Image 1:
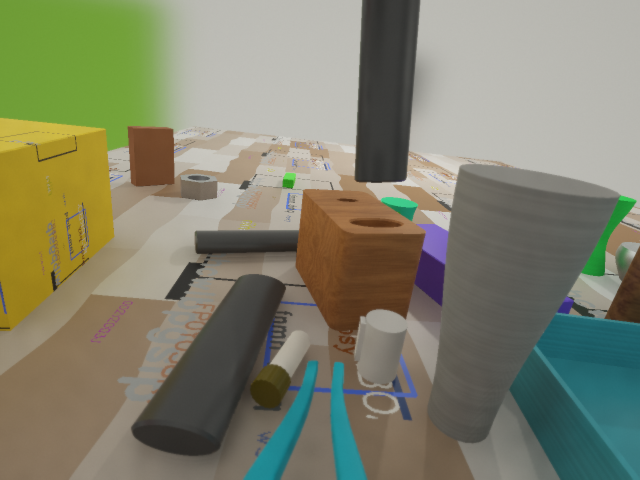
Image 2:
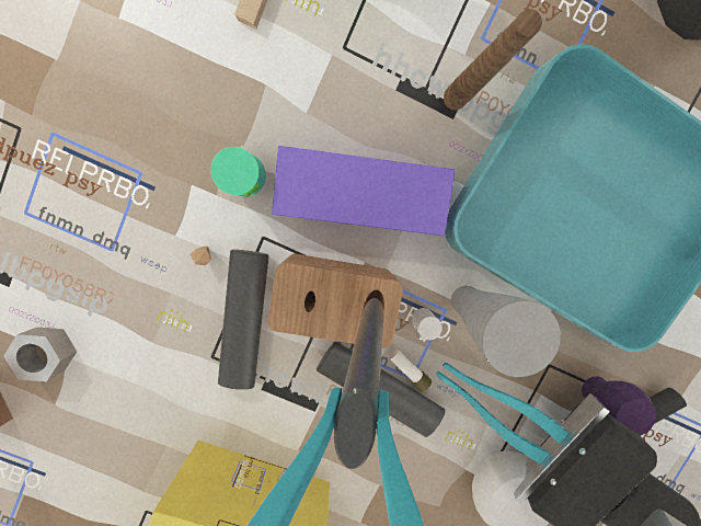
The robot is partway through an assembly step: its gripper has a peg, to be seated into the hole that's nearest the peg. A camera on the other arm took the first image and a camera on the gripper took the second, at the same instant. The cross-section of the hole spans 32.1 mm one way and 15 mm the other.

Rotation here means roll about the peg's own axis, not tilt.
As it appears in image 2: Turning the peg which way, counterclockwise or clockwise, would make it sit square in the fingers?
Counterclockwise
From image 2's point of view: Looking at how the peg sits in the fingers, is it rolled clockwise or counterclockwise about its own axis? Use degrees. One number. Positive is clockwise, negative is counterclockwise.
6
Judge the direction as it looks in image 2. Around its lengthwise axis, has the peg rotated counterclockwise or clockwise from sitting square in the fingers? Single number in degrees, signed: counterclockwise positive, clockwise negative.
-6
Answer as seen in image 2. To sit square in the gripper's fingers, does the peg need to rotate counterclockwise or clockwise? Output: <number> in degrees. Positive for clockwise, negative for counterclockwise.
-6
